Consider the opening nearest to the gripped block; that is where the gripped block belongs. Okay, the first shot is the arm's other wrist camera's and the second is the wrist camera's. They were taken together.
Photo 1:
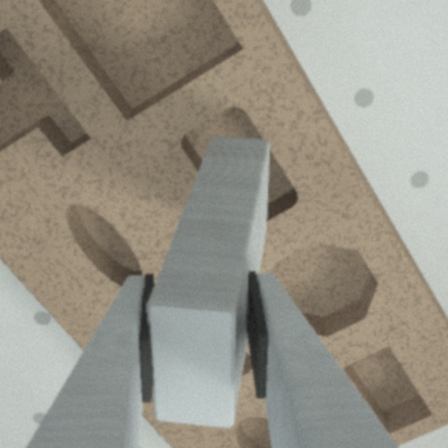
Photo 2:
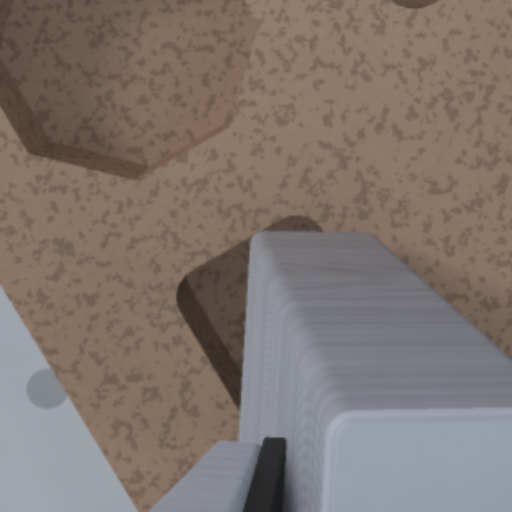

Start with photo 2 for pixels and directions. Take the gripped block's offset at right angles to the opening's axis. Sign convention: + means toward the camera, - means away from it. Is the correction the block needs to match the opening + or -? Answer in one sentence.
The correction is -.

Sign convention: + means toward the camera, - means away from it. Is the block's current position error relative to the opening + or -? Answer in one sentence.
The error is +.

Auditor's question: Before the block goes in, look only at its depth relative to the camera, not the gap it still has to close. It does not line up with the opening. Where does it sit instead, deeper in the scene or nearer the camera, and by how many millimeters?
Nearer the camera, 3 mm

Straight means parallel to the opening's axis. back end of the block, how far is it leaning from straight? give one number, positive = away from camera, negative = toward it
-4°

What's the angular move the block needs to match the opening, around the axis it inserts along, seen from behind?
33 degrees counterclockwise

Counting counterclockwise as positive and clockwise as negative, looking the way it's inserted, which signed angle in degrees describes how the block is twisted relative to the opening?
-33°

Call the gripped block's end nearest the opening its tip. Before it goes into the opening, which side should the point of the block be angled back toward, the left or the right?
It should be angled back toward the right.

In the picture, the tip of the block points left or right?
left

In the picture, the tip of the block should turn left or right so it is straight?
right
